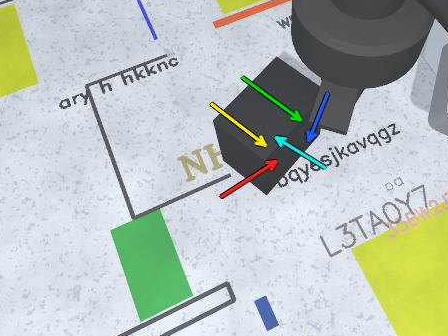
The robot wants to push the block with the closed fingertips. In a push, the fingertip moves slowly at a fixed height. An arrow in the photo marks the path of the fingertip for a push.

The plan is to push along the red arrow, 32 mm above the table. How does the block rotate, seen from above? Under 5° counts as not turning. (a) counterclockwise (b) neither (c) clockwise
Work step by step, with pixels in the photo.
The push goes from (221, 196) to (275, 161).
In the photo, it goes mostly right.
The center of mass is at (271, 128).
The push's line passes below the center of mass.
Pushing right, below the center of mass, turns it counterclockwise.
Answer: a
